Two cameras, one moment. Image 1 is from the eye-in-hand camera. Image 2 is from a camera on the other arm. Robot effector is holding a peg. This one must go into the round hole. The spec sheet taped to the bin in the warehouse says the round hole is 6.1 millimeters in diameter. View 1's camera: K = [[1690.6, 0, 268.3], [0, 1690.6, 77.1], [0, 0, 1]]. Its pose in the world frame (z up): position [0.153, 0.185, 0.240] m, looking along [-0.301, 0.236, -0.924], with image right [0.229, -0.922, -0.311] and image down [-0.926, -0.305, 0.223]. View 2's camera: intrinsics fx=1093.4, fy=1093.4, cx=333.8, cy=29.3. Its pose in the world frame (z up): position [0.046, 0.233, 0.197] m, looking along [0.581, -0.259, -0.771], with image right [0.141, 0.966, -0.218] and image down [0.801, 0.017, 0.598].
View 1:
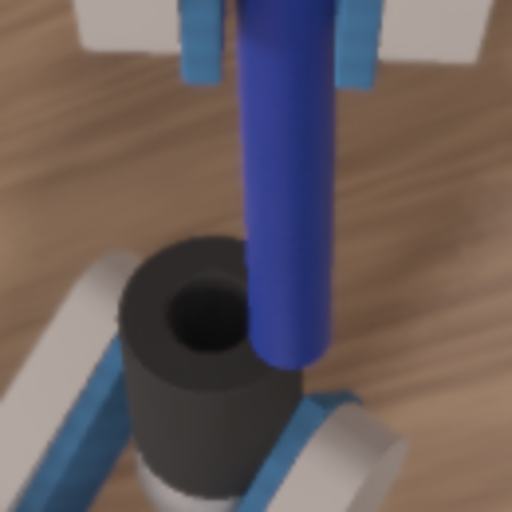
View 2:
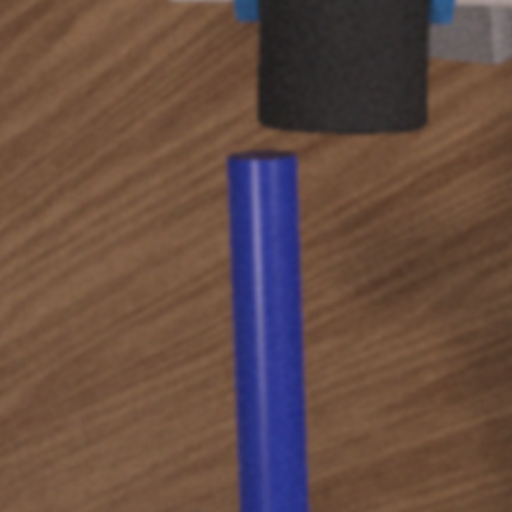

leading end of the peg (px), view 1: (291, 333)
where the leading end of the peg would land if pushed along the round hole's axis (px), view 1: (291, 351)
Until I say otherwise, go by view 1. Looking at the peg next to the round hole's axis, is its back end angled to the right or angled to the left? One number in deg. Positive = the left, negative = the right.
1
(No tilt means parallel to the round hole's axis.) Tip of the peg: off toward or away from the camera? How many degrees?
Toward, 3°
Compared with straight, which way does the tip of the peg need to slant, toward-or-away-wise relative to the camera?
Away from the camera
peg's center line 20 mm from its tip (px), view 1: (288, 149)
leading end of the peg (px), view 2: (261, 155)
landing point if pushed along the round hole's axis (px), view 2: (262, 123)
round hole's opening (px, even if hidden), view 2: (342, 126)
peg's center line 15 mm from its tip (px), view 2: (268, 343)
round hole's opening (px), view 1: (211, 311)
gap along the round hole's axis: 2 mm
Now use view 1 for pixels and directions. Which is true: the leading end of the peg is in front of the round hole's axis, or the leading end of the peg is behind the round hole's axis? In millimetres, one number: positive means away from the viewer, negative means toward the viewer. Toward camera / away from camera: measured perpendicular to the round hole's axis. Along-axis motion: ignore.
-3
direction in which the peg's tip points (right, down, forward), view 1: [0.02, 0.65, 0.76]
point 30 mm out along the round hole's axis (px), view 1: (196, 42)
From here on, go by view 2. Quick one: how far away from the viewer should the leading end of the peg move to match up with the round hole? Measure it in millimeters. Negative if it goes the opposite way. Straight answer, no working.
-1
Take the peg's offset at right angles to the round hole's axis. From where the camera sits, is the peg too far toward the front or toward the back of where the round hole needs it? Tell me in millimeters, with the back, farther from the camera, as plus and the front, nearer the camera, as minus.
+1 mm
